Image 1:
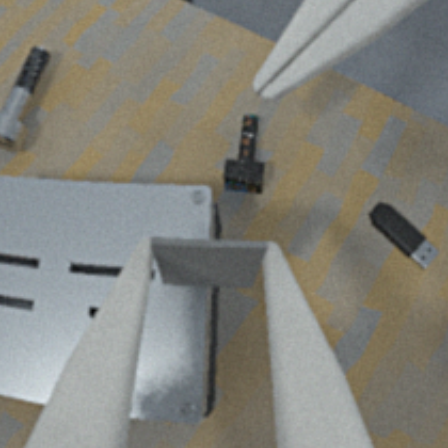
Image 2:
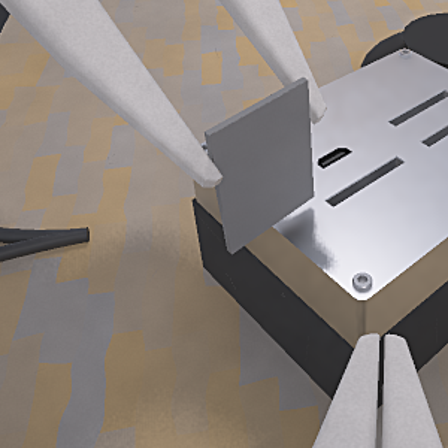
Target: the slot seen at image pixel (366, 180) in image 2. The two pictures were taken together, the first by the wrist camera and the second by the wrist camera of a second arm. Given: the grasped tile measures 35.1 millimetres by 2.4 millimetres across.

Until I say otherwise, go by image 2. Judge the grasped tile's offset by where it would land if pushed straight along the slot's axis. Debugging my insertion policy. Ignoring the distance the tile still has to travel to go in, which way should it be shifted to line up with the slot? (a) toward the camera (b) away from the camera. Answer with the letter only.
b
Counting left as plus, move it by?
-33.8 mm
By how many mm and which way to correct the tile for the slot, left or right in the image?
33.8 mm right
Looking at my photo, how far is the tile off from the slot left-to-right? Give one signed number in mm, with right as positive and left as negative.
-33.8 mm
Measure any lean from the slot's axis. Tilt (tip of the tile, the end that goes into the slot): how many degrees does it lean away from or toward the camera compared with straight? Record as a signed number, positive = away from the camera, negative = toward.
7°
